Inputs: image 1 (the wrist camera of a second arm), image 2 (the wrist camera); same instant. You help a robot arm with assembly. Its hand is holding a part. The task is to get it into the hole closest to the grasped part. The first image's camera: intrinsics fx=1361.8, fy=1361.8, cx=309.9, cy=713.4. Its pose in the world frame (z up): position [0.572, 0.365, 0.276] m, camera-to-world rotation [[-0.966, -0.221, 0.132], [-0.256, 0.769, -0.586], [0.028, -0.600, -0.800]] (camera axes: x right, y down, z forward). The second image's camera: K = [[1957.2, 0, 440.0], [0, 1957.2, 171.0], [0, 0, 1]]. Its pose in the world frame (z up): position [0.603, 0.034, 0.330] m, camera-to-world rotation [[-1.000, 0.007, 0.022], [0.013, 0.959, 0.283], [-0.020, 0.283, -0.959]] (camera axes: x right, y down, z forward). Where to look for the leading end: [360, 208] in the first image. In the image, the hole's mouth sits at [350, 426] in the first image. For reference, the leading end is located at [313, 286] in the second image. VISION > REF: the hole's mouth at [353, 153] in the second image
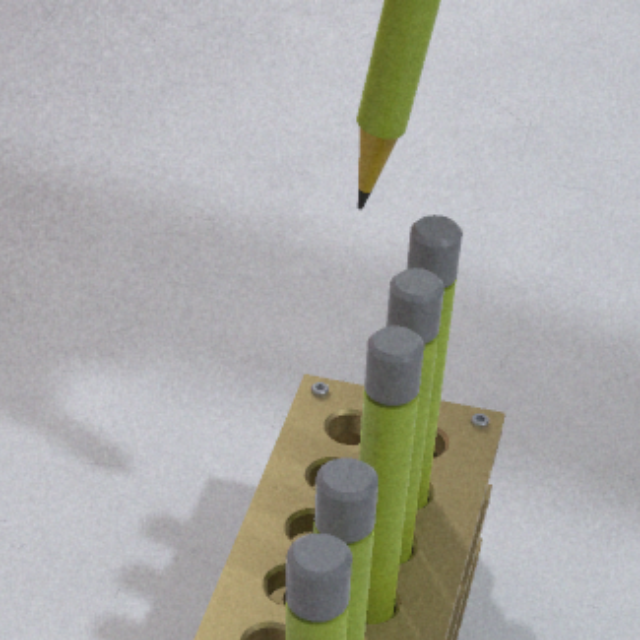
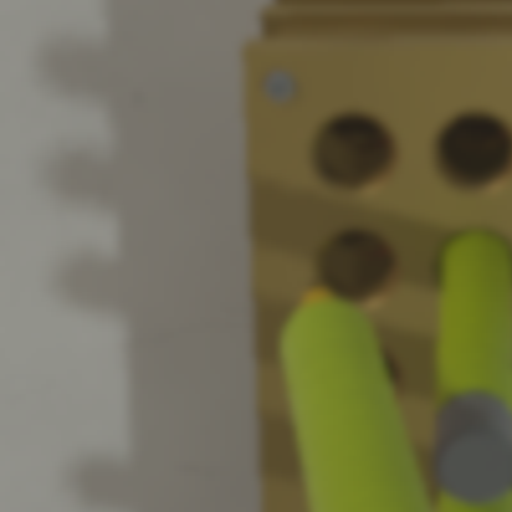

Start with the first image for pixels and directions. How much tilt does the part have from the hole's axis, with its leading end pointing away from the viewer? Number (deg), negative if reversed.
+1
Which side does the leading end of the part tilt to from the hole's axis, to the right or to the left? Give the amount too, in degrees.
left, 9 degrees
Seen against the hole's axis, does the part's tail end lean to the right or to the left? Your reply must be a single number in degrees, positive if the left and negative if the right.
-9
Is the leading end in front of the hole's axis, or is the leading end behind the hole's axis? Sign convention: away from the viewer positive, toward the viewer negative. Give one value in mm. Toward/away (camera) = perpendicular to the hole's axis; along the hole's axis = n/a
+1
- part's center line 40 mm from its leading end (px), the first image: [406, 23]
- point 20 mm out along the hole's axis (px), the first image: [354, 361]
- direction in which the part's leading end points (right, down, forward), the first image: [-0.19, 0.57, 0.80]
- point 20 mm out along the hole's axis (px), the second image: [345, 193]
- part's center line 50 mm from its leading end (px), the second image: [356, 455]
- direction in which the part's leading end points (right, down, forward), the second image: [-0.14, -0.26, 0.95]
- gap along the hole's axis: 59 mm
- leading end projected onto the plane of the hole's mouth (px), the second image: [346, 151]
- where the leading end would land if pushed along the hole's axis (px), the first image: [346, 424]
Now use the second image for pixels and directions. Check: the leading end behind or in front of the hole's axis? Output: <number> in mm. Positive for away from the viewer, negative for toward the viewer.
0
